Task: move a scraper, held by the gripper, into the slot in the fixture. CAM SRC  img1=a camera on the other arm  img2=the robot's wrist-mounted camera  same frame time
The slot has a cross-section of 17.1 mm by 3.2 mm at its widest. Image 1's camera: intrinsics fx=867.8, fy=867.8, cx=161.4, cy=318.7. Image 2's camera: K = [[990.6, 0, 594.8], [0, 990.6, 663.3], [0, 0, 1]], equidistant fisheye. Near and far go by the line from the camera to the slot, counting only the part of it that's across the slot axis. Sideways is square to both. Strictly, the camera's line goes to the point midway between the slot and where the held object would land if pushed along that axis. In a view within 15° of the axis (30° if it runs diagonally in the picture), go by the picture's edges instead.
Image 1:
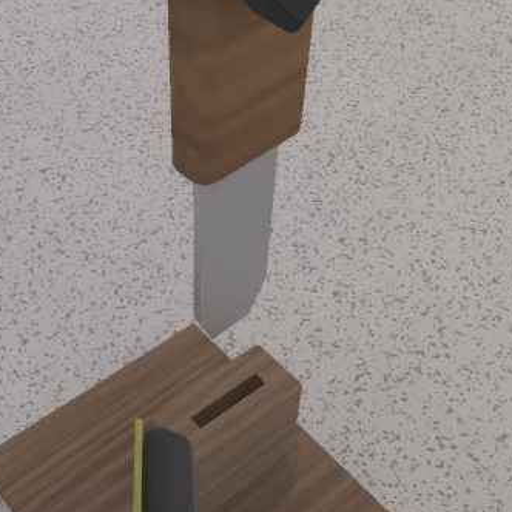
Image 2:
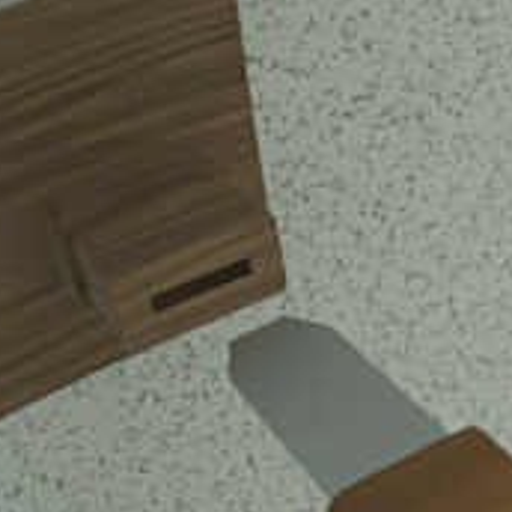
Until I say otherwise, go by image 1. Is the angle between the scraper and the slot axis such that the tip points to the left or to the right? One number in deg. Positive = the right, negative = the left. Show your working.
Tip at (229, 325)
50 mm back along its center line: (239, 95)
If it were straight, that would be at (239, 95)
The difference has a component of 0.0 px to the left
At about 7.38 px/mm, that's 0.0 / 7.38 = 0.0 mm
Its back end leans asin(0.0 / 50) = 0° that way
Answer: 0
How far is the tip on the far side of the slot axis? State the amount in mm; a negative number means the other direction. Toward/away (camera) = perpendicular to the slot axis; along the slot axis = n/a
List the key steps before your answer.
Image 1: tip at (229, 325), slot at (228, 400)
Image 2: tip at (258, 330), slot at (202, 284)
Let g be the gap along the axis, d the offset away from image 1's camera, and s the offset to the right in image 1
s ≈ -0.5 mm
In image 1 it looks 13.5 mm out along the axis: 0.56 g + 0.83 d = 13.5
In image 2 it looks 10.2 mm out along the axis: 0.51 g - 0.32 d + 0.8 s = 10.2
Solving: g = 21.8 mm, d = 1.6 mm
Answer: 1.6
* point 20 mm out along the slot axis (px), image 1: (231, 338)
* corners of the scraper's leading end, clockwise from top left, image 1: (209, 336), (245, 311), (248, 314), (212, 339)
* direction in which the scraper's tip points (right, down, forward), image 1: [0.03, 0.63, 0.78]
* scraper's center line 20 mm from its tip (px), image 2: (321, 395)
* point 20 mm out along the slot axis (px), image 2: (250, 335)
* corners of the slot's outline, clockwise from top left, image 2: (149, 297), (249, 256), (252, 273), (154, 314)
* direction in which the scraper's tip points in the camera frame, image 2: [-0.62, -0.63, 0.47]
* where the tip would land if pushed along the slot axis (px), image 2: (204, 274)
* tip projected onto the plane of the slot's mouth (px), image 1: (226, 393)
